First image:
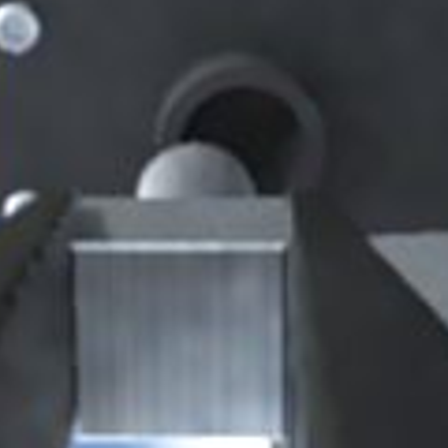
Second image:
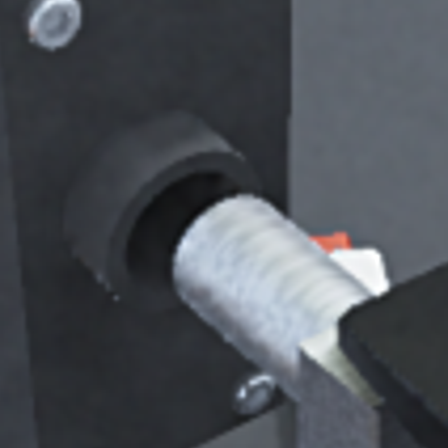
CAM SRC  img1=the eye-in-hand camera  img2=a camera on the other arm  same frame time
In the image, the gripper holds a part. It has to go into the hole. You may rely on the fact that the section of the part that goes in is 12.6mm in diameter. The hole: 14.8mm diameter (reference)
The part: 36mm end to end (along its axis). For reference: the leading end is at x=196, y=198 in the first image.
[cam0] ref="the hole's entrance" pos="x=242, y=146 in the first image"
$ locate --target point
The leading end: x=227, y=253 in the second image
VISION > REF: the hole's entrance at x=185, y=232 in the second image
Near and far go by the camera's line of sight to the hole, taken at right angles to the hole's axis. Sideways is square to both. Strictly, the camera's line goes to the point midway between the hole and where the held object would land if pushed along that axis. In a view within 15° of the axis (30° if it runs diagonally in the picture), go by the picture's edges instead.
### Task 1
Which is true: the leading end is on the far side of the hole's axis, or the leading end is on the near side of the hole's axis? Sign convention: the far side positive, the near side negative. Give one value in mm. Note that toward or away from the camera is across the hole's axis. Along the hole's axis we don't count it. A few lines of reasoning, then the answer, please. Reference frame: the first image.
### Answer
The first image: leading end at x=196, y=198, hole at x=242, y=146
The second image: leading end at x=227, y=253, hole at x=185, y=232
Let g be the gap along the axis, d the offset away from the first image's camera, and s the offset to the right in the first image
s ≈ -6.0 mm
In the first image it looks 4.7 mm out along the axis: 0.32 g + 0.95 d + 0.05 s = 4.7
In the second image it looks 4.4 mm out along the axis: 0.77 g - 0.3 d + 0.57 s = 4.4
Solving: g = 10.8 mm, d = 1.6 mm
Final answer: 1.6
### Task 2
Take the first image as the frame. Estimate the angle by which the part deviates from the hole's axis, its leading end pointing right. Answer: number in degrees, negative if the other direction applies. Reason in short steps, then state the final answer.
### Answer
Leading end at x=196, y=198
30 mm back along its center line: x=182, y=315
If it were straight, that would be at x=205, y=313
The difference has a component of 22.7 px left
At about 11.04 px/mm, that's 22.7 / 11.04 = 2.1 mm
Its rear end leans asin(2.1 / 30) = 4° that way, so its leading end points right
Final answer: 4
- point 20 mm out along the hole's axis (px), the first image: x=253, y=207
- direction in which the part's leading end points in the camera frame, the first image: [0.00, -0.25, 0.97]
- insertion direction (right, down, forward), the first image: [-0.07, -0.25, 0.97]
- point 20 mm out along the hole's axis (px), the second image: x=299, y=341
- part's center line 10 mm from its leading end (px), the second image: x=286, y=304
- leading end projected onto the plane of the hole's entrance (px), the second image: x=166, y=196
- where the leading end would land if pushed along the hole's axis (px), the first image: x=193, y=166
